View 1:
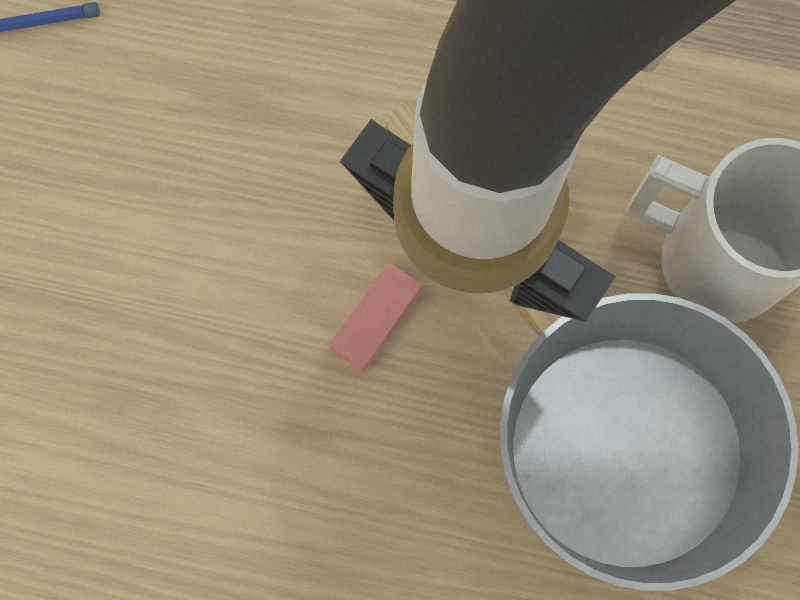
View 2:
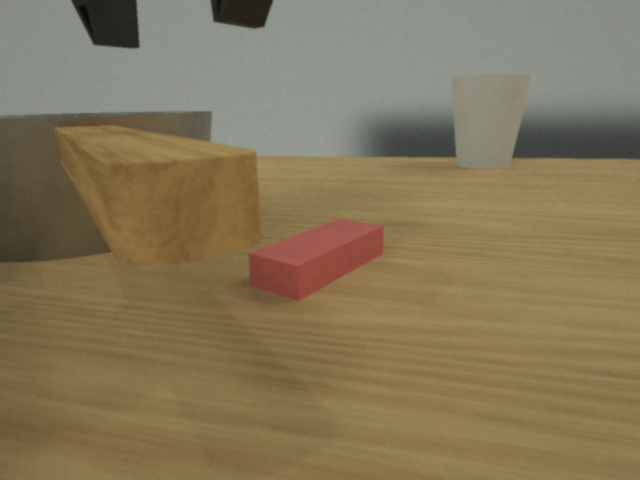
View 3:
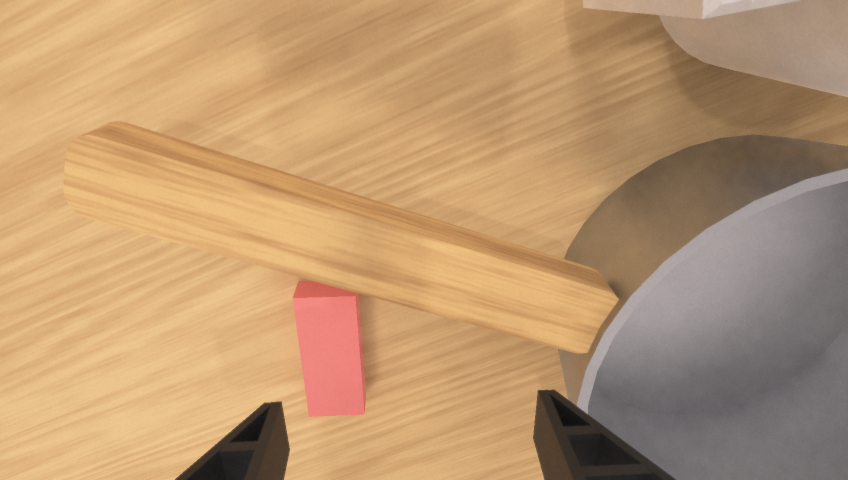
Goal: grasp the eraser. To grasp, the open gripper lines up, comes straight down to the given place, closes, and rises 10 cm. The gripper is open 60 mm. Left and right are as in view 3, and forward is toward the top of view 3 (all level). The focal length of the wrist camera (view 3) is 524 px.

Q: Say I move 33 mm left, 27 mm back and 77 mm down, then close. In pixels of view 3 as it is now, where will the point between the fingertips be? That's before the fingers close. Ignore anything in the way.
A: (324, 329)

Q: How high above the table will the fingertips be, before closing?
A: 8 mm

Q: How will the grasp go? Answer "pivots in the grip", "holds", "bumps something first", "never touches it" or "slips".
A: holds

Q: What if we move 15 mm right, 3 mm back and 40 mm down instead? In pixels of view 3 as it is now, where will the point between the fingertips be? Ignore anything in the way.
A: (455, 331)

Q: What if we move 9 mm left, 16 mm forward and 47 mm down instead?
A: (378, 268)

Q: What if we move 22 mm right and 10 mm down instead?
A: (493, 389)

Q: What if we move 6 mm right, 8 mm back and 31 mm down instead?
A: (430, 364)

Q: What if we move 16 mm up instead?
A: (413, 474)

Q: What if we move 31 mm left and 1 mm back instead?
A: (282, 428)

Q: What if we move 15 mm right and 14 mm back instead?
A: (471, 460)

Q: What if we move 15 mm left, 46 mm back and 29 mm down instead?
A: (365, 462)
